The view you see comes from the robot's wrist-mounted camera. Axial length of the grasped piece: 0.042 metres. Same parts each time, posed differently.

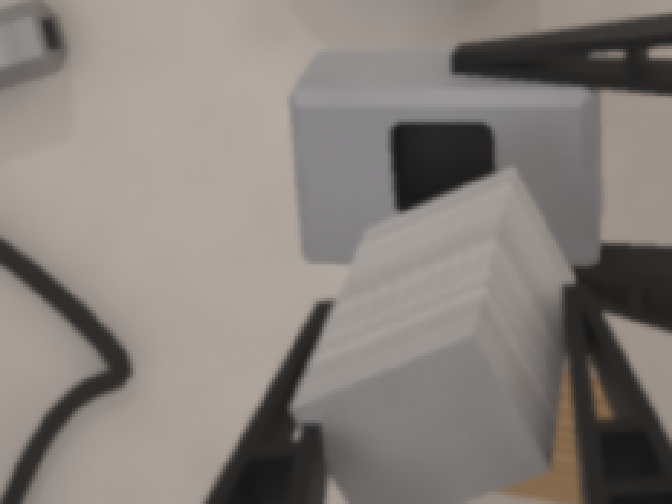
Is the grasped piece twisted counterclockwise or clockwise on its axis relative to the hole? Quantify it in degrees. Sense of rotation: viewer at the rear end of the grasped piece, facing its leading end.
Counterclockwise, 25°
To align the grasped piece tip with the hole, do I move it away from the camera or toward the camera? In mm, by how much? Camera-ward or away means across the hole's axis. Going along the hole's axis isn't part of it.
Away, 4 mm
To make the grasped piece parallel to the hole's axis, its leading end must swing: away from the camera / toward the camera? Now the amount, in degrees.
0°

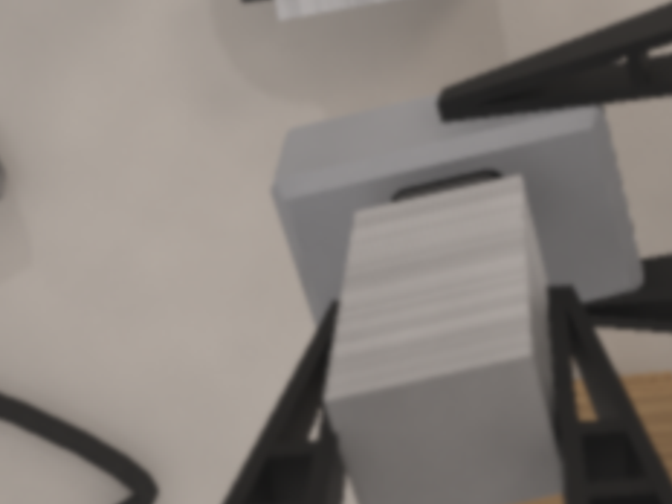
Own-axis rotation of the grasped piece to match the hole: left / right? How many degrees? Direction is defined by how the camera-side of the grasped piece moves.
Left, 1°
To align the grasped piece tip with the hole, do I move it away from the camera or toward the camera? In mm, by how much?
Away, 1 mm
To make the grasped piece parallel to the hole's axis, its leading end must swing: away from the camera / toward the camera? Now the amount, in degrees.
Toward, 1°

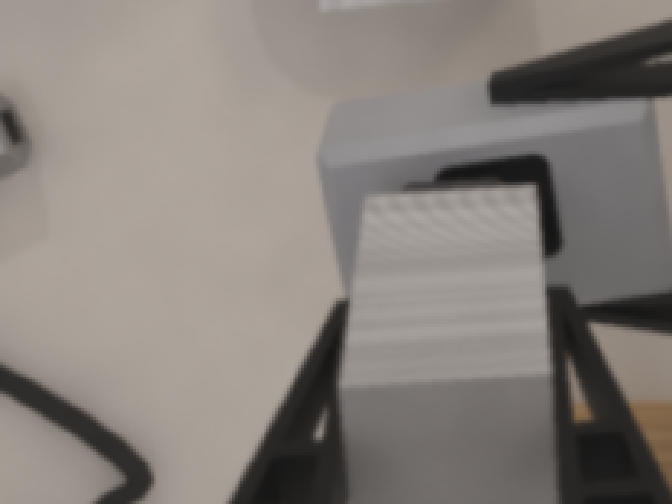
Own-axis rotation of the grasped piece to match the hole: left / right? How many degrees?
Left, 6°
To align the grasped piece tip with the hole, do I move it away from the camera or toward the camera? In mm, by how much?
Toward, 1 mm
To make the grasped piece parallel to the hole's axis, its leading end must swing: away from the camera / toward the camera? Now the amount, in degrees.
Away, 3°

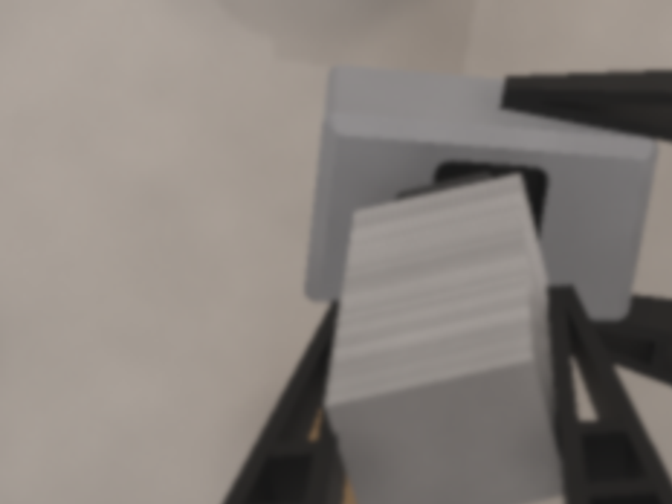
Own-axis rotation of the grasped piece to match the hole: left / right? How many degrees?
Right, 21°
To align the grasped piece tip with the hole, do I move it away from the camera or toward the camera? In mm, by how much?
Away, 1 mm
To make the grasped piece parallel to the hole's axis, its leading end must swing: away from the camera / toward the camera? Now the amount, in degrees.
0°

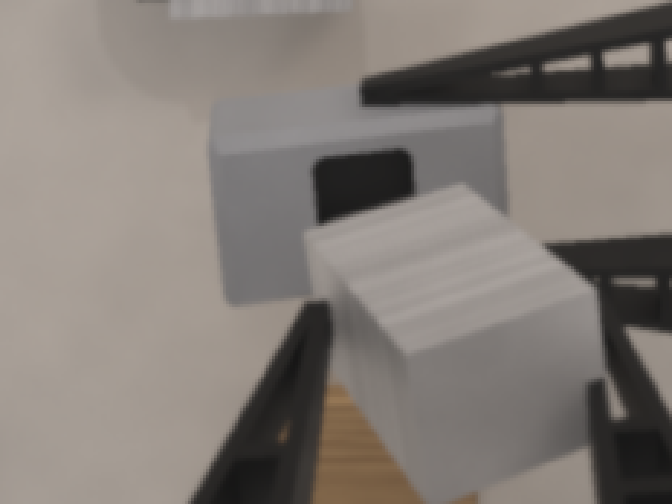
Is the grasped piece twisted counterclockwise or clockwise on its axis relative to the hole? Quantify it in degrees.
Counterclockwise, 3°
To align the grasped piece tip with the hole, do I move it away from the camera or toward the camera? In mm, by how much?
Away, 8 mm
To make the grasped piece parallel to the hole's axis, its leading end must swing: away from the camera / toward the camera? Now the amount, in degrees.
Toward, 5°

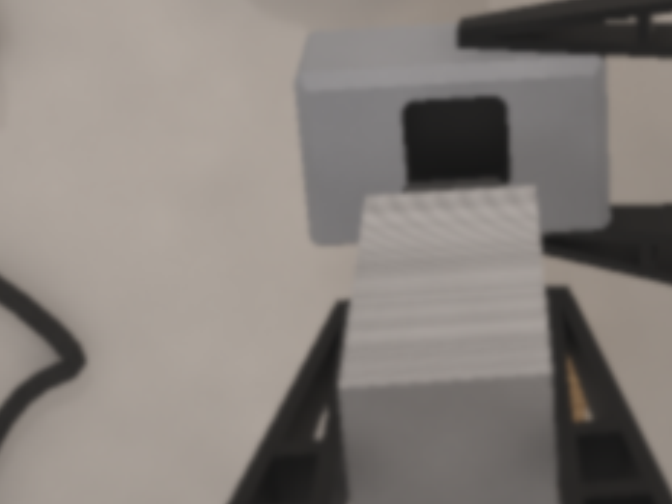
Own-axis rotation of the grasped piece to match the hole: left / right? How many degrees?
0°
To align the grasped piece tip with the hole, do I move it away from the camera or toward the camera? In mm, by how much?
0 mm
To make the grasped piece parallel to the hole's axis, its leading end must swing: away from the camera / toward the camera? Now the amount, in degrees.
0°

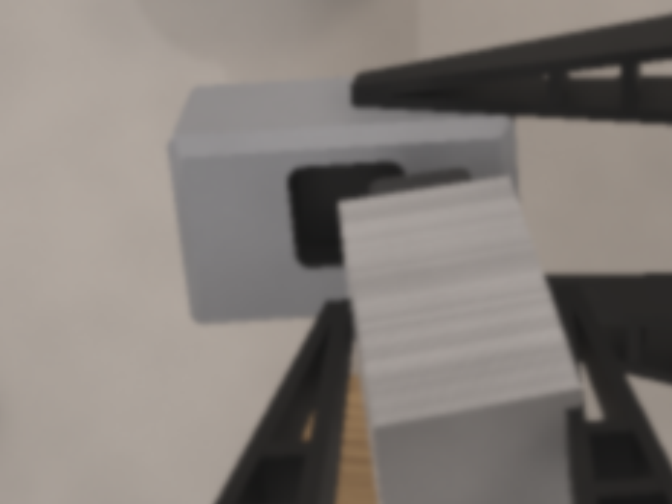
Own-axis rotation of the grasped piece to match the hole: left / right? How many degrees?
0°
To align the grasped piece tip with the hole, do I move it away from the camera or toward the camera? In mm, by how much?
Away, 2 mm
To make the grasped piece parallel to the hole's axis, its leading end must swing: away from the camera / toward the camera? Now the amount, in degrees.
Away, 5°

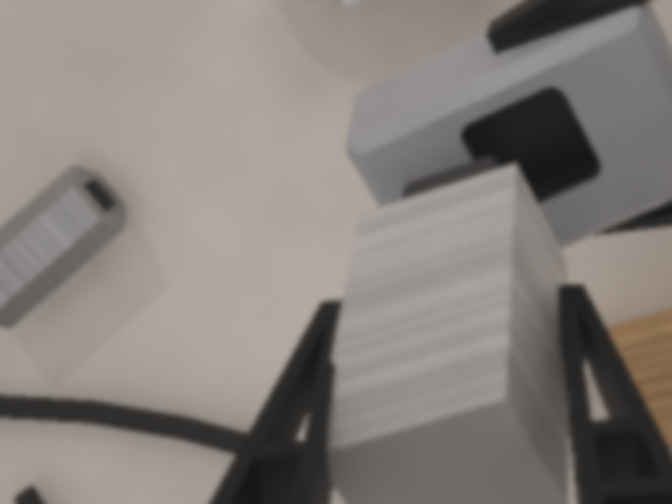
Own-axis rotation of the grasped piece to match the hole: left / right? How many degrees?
Left, 3°
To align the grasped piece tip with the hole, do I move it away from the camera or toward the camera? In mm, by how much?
Toward, 3 mm
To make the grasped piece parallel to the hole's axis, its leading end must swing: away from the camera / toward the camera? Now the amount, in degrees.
Away, 10°
